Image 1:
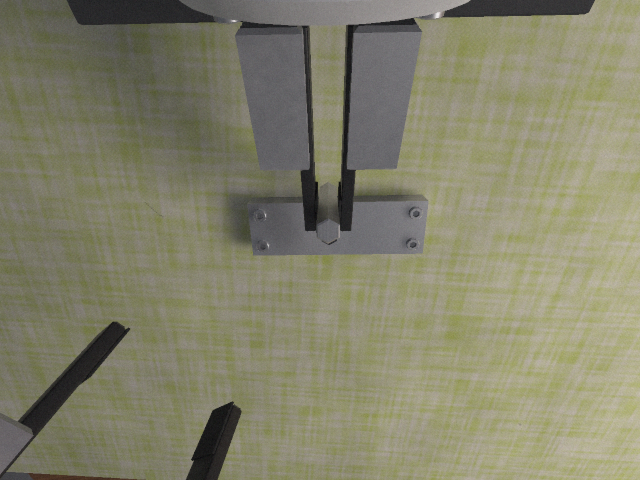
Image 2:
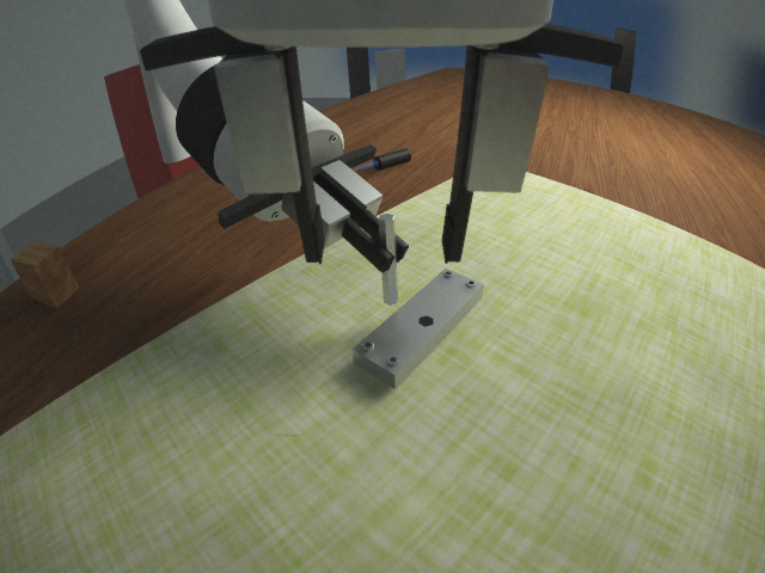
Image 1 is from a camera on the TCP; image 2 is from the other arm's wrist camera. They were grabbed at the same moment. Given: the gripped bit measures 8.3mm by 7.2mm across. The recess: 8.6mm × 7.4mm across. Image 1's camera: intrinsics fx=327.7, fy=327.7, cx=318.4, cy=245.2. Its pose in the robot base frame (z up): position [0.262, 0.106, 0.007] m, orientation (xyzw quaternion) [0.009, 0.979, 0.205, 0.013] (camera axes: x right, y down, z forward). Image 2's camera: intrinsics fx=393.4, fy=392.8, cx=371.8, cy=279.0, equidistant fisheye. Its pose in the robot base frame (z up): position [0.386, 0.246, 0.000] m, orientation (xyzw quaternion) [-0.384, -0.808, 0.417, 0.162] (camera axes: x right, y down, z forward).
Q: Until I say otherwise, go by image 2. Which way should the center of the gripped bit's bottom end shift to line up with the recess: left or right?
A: Right
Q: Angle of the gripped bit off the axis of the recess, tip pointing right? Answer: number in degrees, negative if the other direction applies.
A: 0
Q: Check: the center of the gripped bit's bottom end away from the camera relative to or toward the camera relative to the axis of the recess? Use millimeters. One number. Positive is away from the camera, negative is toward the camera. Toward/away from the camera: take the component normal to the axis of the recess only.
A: 13.6
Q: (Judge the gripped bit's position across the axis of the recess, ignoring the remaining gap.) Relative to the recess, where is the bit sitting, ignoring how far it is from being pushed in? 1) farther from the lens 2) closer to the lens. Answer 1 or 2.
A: 1
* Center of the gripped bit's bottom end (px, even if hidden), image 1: (328, 190)
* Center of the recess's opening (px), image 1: (329, 237)
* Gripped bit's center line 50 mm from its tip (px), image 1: (328, 230)
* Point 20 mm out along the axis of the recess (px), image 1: (329, 254)
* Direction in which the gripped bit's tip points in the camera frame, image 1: [0.03, -0.40, 0.92]
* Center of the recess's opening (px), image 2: (426, 321)
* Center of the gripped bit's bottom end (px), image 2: (390, 301)
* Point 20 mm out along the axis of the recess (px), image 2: (427, 290)
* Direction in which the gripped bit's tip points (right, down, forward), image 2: [0.07, 0.80, 0.60]
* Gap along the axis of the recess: 1.9 mm
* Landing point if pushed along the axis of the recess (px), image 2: (390, 303)
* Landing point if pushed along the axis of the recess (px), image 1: (328, 189)
